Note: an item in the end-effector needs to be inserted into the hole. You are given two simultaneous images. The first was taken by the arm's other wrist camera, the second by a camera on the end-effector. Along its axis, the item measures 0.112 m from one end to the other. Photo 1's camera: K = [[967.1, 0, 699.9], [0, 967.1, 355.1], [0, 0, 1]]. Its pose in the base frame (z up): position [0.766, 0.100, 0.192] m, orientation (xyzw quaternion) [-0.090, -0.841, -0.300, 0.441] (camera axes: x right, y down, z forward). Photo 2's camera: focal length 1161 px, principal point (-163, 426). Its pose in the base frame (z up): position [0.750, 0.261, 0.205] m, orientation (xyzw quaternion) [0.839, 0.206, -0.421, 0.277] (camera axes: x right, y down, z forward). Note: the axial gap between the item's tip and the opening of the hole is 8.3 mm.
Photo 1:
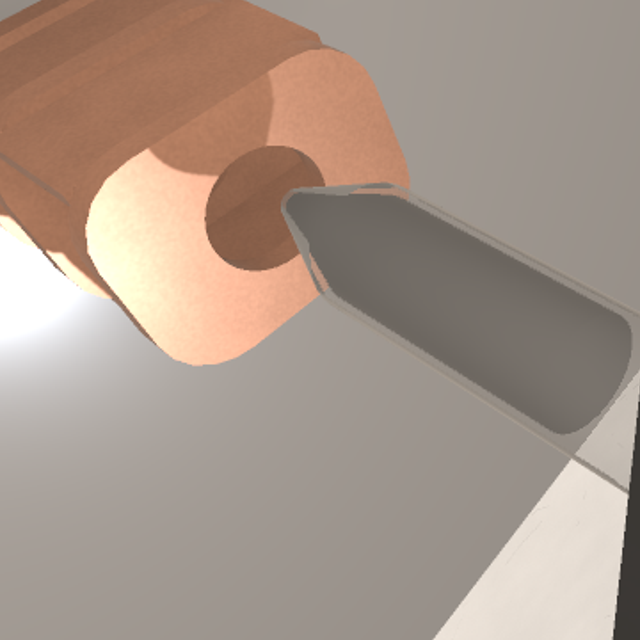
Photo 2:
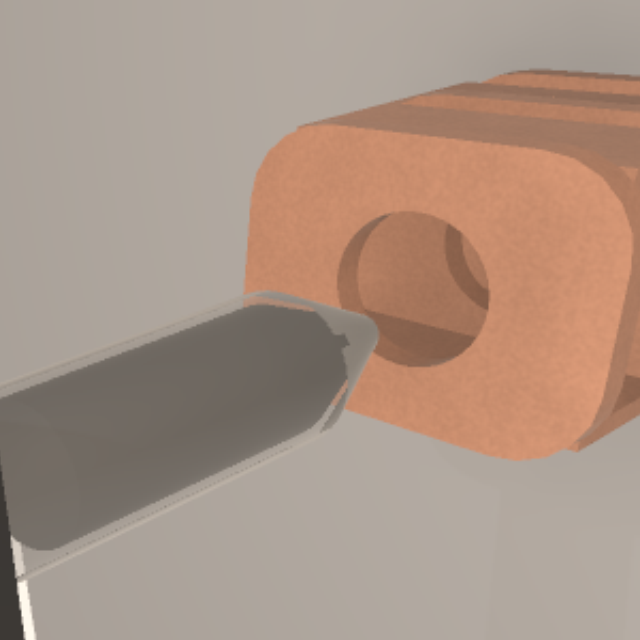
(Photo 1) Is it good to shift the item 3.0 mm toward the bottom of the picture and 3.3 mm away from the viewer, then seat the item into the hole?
Yes. It's already straight, so go ahead.
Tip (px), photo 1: (295, 203)
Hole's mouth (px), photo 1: (268, 209)
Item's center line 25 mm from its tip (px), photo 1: (399, 264)
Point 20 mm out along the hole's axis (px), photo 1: (345, 255)
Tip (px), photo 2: (361, 332)
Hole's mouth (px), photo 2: (409, 290)
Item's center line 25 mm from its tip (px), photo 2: (242, 382)
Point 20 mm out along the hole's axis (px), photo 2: (319, 326)
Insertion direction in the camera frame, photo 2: [0.82, -0.29, 0.49]
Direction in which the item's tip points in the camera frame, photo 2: [0.82, -0.29, 0.49]
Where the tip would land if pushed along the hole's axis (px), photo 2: (396, 317)
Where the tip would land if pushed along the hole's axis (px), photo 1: (263, 185)
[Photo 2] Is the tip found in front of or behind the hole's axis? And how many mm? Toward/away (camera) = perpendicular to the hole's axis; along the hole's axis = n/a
3.5 mm behind
